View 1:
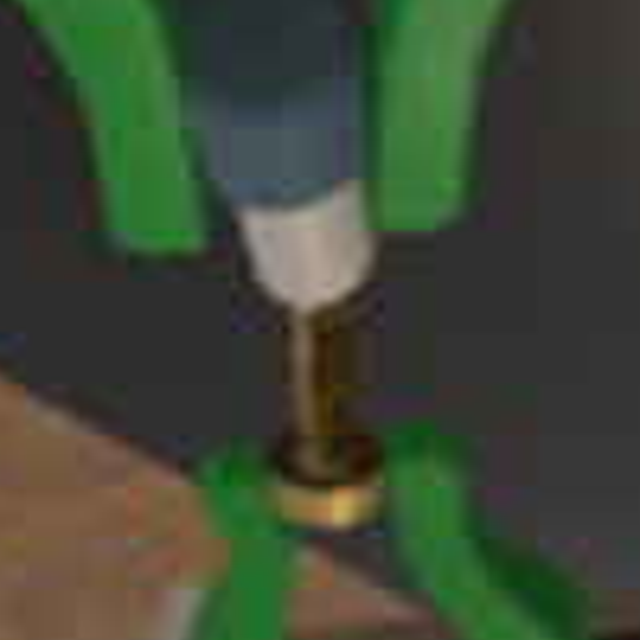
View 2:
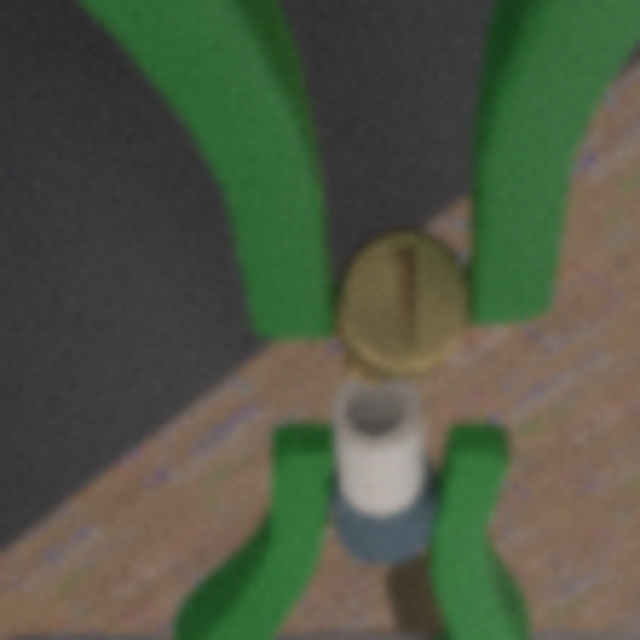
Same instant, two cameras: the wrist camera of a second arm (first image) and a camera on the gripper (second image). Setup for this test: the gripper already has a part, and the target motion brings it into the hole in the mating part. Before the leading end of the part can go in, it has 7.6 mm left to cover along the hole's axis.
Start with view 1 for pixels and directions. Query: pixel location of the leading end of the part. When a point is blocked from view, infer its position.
[326, 293]

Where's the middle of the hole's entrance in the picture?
[314, 255]

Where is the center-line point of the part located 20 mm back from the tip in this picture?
[326, 474]

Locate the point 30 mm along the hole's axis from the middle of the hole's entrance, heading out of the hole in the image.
[356, 430]

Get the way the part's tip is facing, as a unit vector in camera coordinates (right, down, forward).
[-0.07, -0.69, -0.72]

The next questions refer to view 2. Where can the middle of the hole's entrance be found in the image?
[376, 411]

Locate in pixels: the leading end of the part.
[372, 355]

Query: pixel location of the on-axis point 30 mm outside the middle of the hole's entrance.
[361, 203]

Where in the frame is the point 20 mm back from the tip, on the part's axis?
[402, 304]

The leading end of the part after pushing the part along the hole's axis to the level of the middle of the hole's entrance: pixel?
[375, 399]

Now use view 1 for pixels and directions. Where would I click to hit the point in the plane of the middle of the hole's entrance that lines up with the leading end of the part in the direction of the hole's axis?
[314, 240]

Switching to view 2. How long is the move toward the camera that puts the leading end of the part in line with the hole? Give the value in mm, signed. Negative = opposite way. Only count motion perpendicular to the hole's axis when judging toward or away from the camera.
+1.4

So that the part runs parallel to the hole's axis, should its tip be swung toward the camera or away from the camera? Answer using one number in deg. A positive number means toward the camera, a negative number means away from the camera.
+25

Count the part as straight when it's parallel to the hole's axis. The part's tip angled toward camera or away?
away

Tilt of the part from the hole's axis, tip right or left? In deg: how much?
left, 8°

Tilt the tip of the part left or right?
Right
